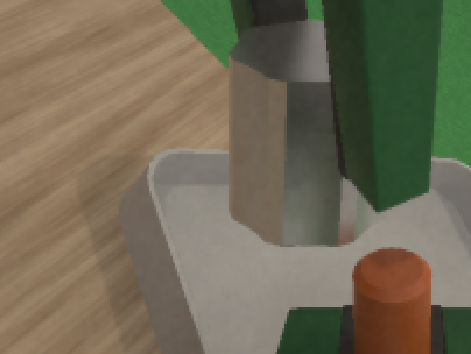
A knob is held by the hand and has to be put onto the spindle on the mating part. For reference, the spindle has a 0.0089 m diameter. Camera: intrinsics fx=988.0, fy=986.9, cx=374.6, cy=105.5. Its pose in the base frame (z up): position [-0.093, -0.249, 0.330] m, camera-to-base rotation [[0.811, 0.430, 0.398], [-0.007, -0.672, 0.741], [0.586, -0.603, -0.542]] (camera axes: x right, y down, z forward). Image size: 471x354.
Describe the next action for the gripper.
Tilt the knob's tail end 5° to the left and 8° toward the viewer, pivoting on its leading end. Move the knob 9.5 mm to the right and 9.5 mm toward the viewer. Then guide it straight on.
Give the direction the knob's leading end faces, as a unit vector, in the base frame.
[0.51, -0.29, -0.81]
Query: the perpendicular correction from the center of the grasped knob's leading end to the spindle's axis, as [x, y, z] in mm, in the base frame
[7.1, -9.0, 7.0]
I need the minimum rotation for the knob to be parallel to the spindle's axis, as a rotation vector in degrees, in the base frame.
[6, -4, 5]
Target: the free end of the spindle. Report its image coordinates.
x=392, y=268
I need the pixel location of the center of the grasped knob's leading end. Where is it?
x=307, y=206
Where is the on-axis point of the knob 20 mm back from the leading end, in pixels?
x=313, y=50
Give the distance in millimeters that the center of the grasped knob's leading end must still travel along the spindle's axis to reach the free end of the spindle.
1.5 mm
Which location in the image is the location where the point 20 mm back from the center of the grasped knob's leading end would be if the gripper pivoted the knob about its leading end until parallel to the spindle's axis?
x=298, y=61
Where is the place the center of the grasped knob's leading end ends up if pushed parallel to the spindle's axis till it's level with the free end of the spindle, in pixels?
x=308, y=216
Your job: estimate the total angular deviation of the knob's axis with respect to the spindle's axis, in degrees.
9°
